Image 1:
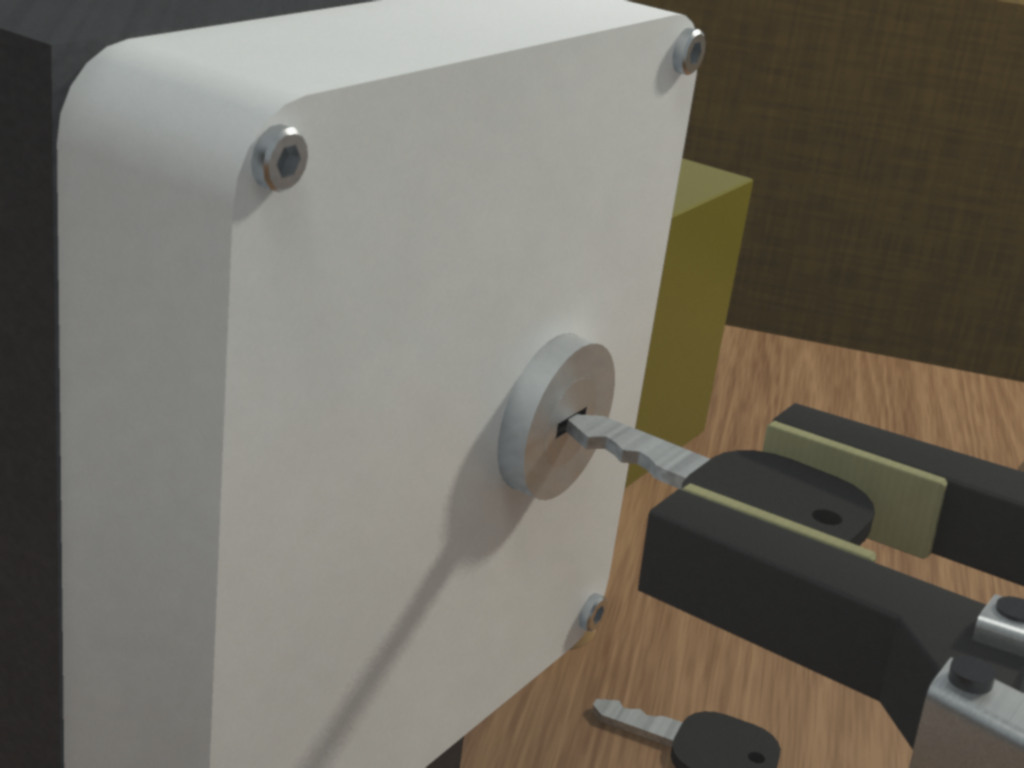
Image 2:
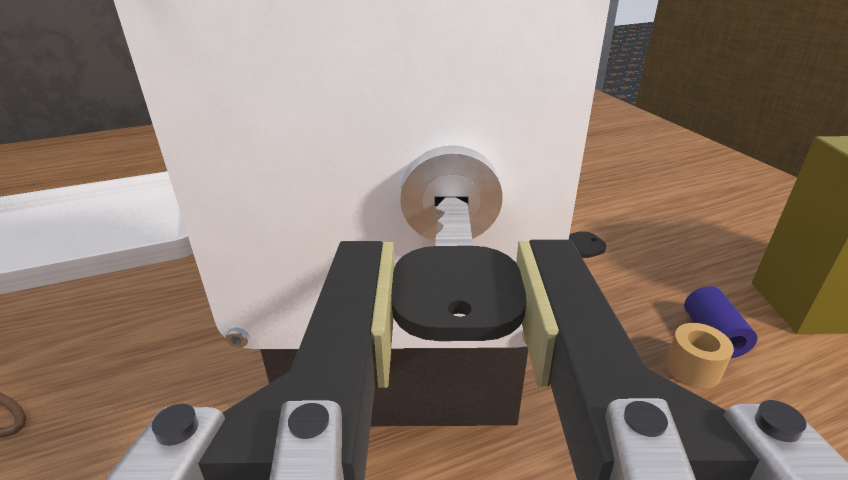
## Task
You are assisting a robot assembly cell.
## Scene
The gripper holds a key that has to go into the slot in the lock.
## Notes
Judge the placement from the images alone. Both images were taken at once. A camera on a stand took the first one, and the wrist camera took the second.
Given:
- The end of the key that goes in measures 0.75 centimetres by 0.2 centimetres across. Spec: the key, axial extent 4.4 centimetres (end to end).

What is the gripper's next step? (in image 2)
It's lined up and straight, so guide it straight in.
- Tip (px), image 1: (571, 423)
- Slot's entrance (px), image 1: (571, 422)
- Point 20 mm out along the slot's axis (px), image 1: (694, 472)
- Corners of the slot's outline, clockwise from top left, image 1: (557, 423), (586, 406), (584, 421), (555, 439)
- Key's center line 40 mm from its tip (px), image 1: (829, 528)
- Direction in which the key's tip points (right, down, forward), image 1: [-0.82, -0.33, 0.47]
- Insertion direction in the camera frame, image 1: [-0.82, -0.33, 0.47]
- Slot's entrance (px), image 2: (451, 201)
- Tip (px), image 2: (450, 201)
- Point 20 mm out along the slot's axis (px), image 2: (455, 249)
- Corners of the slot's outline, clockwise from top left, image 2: (434, 196), (468, 196), (468, 205), (434, 205)
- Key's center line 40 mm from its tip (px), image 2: (459, 317)
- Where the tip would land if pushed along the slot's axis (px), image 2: (450, 200)
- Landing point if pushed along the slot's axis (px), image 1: (570, 422)
